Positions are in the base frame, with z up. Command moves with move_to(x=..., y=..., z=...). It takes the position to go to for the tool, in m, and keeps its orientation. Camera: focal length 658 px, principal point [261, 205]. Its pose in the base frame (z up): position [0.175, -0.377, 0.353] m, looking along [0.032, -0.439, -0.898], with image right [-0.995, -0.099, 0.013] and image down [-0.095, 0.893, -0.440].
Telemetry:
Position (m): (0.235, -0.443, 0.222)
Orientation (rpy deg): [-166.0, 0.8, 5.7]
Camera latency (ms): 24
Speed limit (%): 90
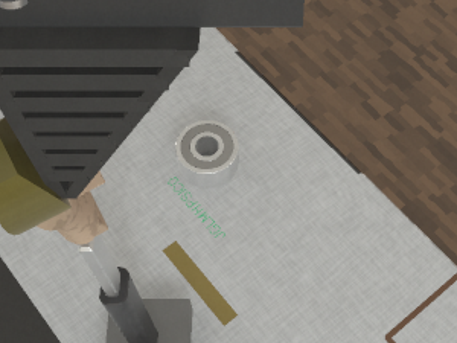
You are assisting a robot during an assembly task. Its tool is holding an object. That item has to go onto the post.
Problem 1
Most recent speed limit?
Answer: 90%
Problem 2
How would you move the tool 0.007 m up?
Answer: move_to(x=0.235, y=-0.443, z=0.229)
